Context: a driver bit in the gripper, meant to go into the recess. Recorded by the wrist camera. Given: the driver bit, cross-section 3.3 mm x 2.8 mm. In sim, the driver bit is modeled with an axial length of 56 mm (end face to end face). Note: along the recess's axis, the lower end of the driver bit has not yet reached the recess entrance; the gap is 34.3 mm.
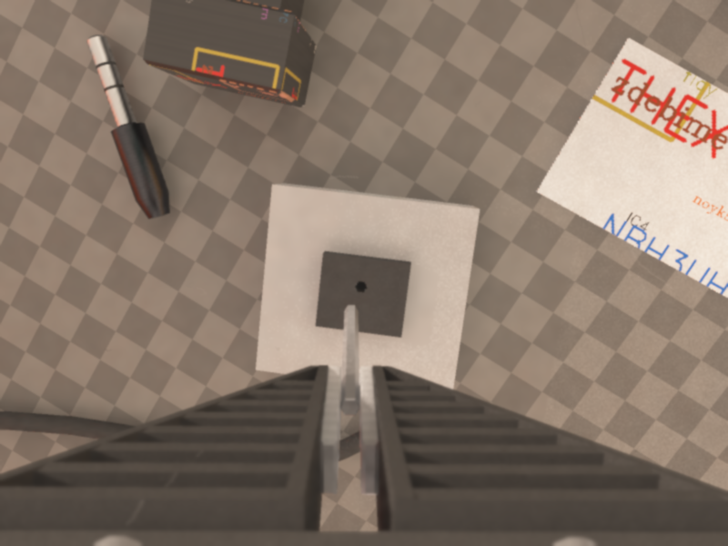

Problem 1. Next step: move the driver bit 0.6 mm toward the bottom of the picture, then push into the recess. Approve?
No. Swing the driver bit's rear end 5° left and 3° toward the top of the picture, pivoting on its tip. Roll it 6° clockwise, as seen from its rear end. Then make that move, and push it straight in.
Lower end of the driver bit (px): (351, 310)
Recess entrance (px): (361, 287)
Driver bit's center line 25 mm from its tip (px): (350, 343)
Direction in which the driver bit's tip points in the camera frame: [-0.02, -0.21, 0.98]
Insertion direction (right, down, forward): [0.07, -0.16, 0.98]
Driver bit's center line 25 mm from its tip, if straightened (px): (339, 337)
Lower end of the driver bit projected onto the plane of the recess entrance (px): (362, 285)
